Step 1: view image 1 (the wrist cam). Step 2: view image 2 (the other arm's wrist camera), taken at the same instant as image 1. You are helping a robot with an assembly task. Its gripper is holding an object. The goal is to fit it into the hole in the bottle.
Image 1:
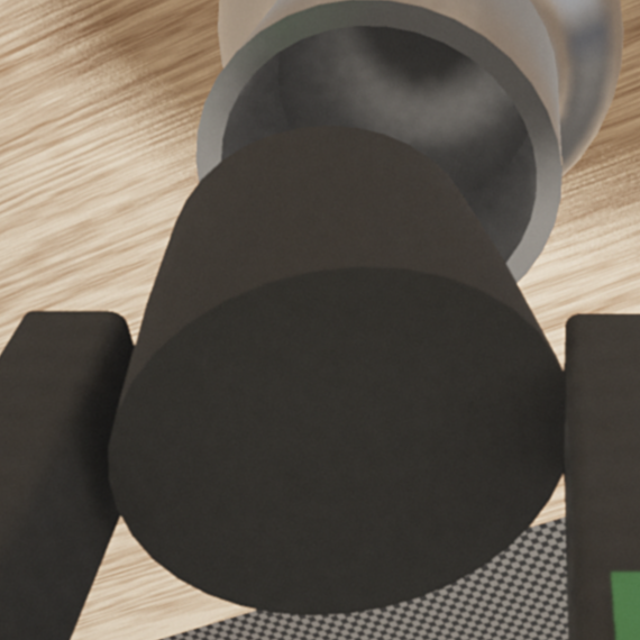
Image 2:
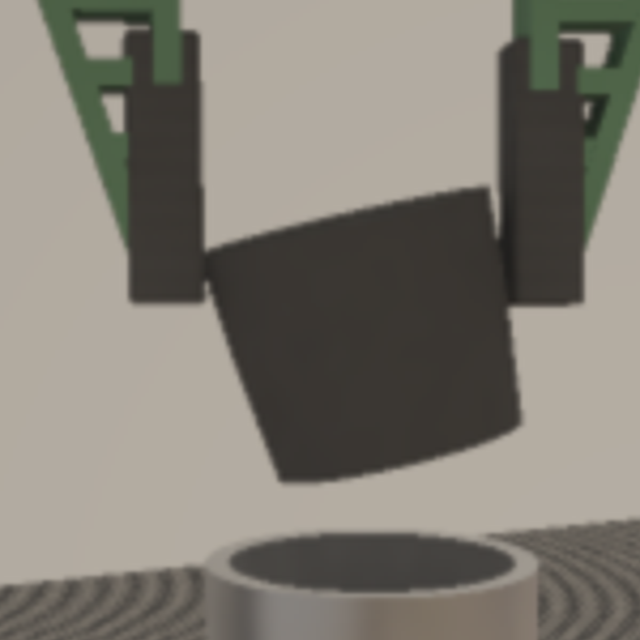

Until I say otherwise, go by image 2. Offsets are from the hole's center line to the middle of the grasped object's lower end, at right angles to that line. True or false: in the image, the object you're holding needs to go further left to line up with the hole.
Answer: True
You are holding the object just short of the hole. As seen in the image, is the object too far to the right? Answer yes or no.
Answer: Yes
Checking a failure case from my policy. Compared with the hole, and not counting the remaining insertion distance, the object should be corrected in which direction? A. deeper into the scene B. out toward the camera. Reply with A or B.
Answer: B
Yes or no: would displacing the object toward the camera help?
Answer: Yes
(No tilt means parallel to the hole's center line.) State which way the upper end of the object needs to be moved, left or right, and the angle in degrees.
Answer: Right, 14 degrees
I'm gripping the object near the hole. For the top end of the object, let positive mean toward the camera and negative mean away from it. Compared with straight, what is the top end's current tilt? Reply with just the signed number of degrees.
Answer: -2
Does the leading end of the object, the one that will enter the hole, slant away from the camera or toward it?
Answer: toward
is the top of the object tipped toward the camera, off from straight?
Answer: no
